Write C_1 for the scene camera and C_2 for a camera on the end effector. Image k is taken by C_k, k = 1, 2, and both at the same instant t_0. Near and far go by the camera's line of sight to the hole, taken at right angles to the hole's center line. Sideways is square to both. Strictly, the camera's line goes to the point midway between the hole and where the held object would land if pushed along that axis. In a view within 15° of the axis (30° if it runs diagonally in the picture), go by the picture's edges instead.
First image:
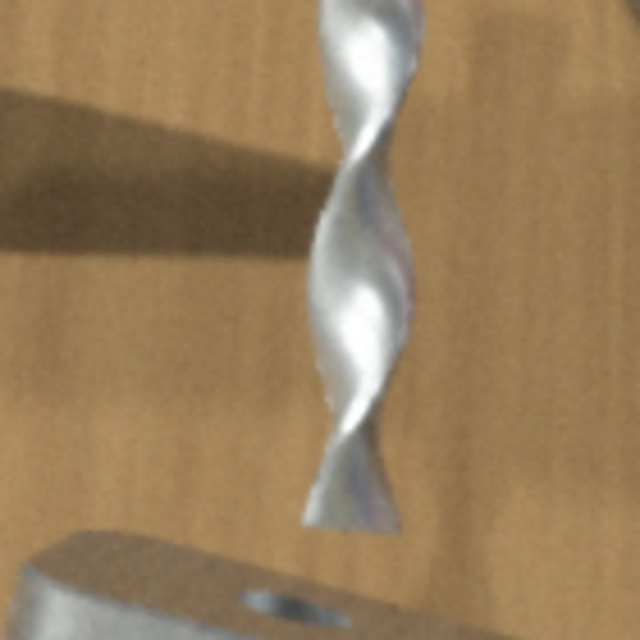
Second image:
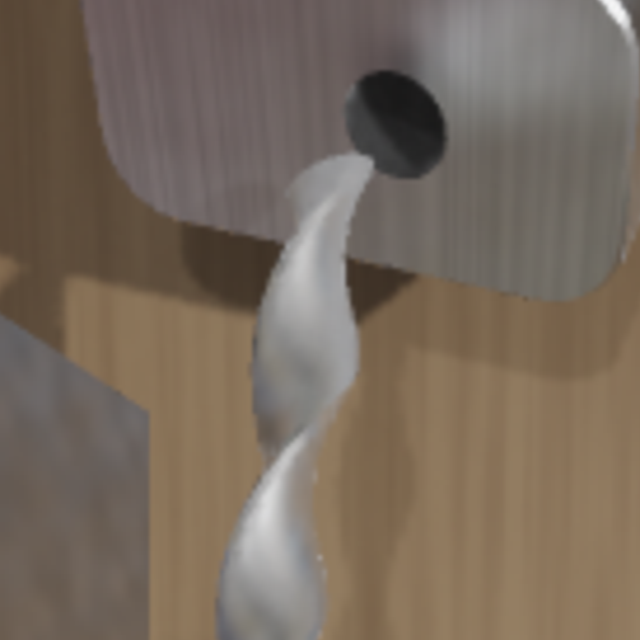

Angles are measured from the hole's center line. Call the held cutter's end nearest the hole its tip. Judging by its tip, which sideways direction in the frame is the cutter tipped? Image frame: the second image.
Left

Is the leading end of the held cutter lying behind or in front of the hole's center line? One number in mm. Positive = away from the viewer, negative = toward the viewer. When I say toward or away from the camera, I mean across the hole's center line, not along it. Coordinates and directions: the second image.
+2.3

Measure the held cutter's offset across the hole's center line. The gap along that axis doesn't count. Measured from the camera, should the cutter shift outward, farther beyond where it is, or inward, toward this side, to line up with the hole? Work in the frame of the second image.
Inward

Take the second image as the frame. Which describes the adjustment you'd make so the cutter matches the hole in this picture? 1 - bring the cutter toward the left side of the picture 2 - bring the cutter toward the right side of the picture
2

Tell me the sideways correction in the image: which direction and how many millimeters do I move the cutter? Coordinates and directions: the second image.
Right, 2.1 mm

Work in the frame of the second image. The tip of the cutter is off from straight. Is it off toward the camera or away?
toward

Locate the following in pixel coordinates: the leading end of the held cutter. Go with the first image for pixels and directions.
(352, 528)

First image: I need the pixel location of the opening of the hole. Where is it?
(294, 609)

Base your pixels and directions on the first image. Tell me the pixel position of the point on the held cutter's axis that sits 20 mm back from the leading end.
(361, 292)

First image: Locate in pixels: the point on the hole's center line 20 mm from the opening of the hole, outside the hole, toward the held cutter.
(350, 378)

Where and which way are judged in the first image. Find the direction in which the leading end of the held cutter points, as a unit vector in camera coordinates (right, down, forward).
[-0.03, 0.99, -0.13]

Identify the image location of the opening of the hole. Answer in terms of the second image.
(395, 126)

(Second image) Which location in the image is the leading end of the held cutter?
(330, 179)

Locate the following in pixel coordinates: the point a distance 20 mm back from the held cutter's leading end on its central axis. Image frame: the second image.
(302, 379)

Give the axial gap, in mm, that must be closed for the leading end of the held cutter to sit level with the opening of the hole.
7.8 mm

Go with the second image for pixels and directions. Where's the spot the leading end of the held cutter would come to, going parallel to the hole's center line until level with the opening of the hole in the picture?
(363, 128)

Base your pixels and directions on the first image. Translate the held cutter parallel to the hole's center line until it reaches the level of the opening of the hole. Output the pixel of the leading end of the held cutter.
(330, 617)
